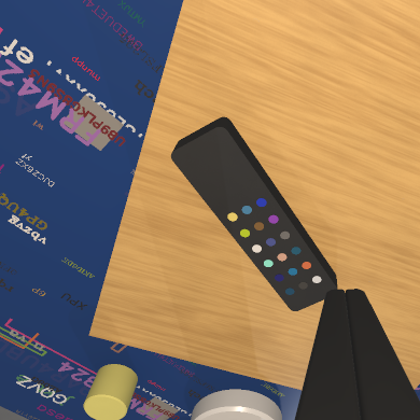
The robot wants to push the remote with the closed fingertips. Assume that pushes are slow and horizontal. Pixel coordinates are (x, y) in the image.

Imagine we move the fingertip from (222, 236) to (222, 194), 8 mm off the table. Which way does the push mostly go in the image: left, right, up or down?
up

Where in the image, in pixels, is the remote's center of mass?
(262, 223)

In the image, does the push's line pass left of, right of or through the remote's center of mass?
Left of it

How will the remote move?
It slides, and turns clockwise by about 10° (seen from above).
